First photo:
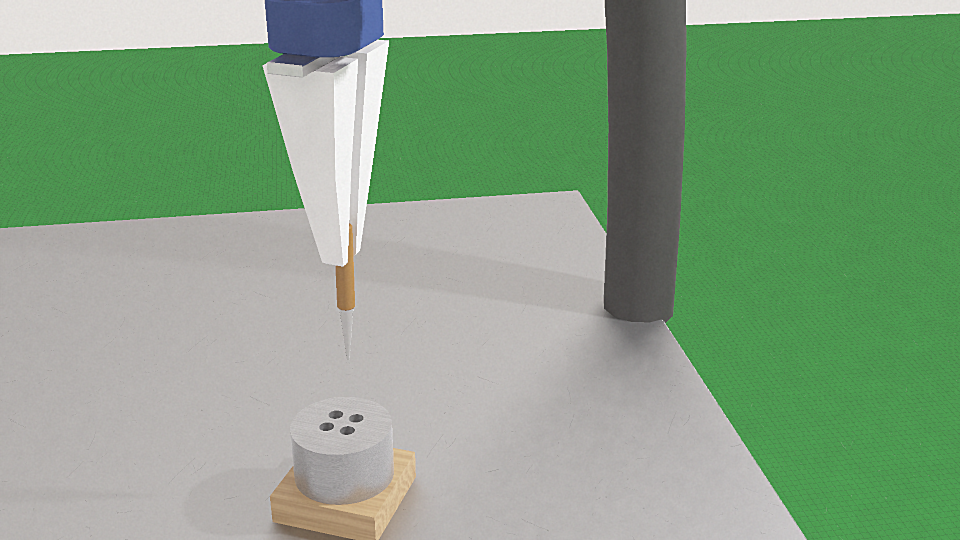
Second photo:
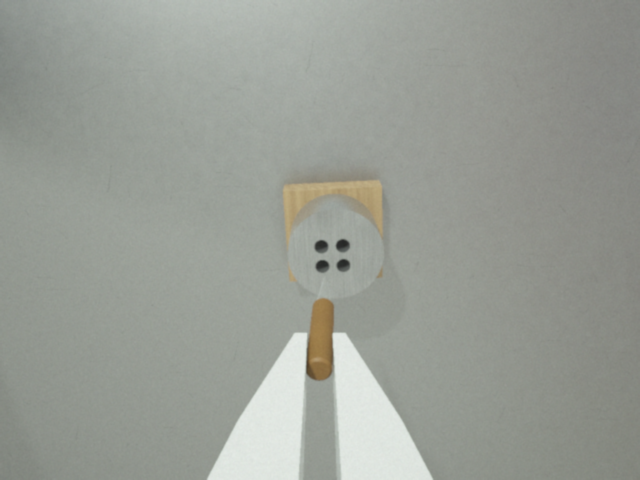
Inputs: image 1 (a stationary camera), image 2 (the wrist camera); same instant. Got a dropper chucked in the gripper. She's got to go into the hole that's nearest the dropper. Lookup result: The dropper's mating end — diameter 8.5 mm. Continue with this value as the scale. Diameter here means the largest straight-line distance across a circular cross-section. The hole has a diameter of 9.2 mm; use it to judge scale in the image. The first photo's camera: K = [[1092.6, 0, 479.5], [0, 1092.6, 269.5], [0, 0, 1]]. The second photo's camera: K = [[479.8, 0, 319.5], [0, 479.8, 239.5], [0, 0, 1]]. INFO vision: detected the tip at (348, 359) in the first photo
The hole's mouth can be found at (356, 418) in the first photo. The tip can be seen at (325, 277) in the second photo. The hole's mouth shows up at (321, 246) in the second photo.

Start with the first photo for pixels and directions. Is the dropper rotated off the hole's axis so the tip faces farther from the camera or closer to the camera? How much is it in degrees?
2 degrees closer
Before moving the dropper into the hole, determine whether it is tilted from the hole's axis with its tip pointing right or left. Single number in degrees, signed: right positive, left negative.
-1
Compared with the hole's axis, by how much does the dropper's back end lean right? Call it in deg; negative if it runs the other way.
+1
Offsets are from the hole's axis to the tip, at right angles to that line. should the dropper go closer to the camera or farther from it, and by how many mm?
farther from the camera, 1.0 mm
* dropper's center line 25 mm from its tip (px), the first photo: (346, 321)
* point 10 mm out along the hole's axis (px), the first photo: (355, 404)
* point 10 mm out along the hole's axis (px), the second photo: (321, 252)
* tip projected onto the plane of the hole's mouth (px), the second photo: (324, 249)
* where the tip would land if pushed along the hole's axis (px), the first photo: (352, 419)
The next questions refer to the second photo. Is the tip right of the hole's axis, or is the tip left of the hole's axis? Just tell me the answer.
right
